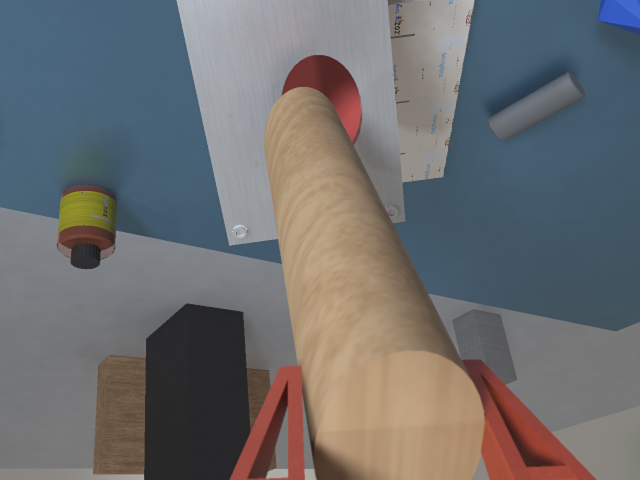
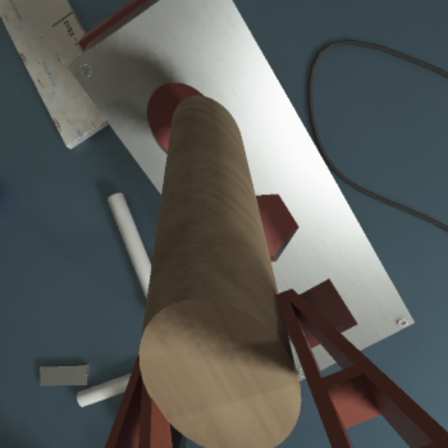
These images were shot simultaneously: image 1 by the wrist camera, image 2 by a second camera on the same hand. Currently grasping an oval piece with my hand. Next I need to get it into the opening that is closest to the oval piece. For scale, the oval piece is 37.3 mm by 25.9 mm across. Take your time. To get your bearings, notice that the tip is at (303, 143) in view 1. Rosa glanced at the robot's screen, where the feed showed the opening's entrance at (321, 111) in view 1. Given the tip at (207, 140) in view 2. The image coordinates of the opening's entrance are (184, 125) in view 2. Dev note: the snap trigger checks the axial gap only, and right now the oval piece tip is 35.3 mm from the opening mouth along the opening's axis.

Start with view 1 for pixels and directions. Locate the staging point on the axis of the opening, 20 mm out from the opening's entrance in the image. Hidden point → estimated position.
(324, 126)

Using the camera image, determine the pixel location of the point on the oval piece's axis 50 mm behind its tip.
(324, 209)

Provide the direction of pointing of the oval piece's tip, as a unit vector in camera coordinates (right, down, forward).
[-0.13, -0.47, 0.87]

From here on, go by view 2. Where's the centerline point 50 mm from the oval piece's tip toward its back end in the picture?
(210, 191)

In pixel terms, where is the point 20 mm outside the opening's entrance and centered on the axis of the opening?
(188, 138)

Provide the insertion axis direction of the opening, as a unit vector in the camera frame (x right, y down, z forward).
[-0.04, -0.44, 0.90]

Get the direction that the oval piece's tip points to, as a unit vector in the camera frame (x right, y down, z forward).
[0.05, -0.44, 0.90]

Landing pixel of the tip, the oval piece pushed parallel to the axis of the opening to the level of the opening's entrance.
(198, 115)

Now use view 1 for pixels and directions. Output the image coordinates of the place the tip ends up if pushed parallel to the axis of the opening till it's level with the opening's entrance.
(301, 114)

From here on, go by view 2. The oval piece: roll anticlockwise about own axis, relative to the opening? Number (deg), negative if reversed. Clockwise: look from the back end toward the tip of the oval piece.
-7

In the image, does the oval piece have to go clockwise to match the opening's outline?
No.

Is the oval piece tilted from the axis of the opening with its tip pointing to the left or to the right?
right

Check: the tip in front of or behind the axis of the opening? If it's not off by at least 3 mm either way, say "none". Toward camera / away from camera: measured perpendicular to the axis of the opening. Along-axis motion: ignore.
none

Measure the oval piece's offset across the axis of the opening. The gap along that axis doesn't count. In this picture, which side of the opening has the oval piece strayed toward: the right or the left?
It has strayed toward the right.

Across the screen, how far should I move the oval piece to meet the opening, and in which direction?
7 mm to the left
